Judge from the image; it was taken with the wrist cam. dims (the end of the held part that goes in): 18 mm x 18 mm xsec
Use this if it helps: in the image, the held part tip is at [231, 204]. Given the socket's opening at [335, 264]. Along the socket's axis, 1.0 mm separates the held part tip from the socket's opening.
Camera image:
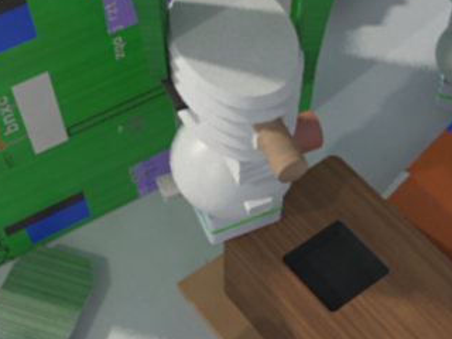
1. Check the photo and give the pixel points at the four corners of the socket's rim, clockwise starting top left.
[279, 258], [338, 218], [392, 271], [331, 314]
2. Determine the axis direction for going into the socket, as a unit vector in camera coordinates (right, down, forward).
[0.01, 0.47, 0.88]
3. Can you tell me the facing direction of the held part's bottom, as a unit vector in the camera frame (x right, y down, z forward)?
[0.01, 0.45, 0.90]
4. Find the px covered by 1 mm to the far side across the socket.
3.7
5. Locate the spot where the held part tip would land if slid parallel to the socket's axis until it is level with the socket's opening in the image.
[231, 206]
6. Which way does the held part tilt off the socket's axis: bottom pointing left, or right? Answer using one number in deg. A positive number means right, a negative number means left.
0
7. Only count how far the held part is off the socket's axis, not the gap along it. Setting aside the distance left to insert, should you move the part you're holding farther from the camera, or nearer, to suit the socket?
Nearer
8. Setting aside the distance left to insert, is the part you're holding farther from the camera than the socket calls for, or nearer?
Farther
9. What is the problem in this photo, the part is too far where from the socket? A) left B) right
A
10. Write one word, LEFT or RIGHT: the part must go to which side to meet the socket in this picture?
RIGHT
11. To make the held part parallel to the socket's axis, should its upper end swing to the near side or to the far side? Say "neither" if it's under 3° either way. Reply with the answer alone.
neither
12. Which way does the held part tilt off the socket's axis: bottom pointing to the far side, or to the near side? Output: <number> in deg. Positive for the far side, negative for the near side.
2
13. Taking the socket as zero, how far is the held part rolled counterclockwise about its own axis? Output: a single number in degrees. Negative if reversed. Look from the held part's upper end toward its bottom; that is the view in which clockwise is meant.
-14
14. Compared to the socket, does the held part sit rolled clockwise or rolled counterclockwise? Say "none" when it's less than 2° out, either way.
Clockwise
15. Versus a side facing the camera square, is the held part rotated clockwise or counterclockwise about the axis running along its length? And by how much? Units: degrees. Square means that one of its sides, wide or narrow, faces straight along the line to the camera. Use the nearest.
24° counterclockwise
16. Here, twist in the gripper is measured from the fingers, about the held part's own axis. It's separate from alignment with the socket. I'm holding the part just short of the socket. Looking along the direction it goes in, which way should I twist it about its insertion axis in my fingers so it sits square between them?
Clockwise
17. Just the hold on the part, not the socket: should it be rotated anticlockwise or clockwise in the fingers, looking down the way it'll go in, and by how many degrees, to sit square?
Clockwise, 24°
